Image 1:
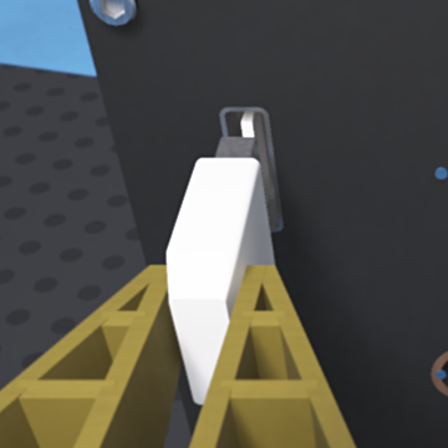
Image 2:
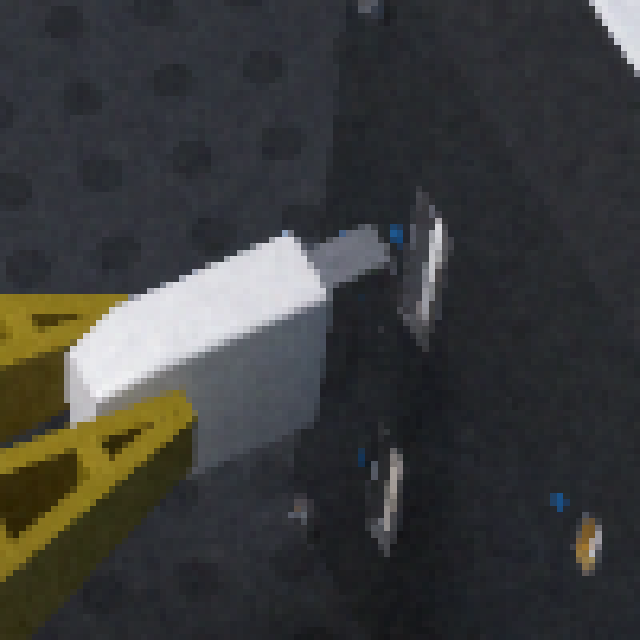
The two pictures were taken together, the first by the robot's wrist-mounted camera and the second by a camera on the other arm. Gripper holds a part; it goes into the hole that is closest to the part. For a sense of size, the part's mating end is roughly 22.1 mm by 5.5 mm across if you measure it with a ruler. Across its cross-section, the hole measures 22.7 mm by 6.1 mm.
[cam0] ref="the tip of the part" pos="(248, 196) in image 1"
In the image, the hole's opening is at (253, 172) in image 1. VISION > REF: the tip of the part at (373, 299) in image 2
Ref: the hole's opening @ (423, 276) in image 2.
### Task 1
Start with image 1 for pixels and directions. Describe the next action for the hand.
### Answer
It's lined up and straight, so guide it straight in.
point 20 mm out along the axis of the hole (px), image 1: (233, 251)
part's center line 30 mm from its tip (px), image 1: (215, 328)
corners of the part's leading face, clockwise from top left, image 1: (220, 135), (256, 135), (273, 250), (240, 250)
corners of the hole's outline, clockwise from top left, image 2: (420, 192), (448, 236), (426, 356), (400, 313)
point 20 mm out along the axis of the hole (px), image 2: (258, 347)
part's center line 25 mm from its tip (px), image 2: (165, 389)
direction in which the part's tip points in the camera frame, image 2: [0.90, -0.41, 0.13]
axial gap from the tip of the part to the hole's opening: 6.1 mm
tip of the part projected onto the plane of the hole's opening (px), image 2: (423, 278)
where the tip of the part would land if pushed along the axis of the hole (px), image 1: (253, 173)
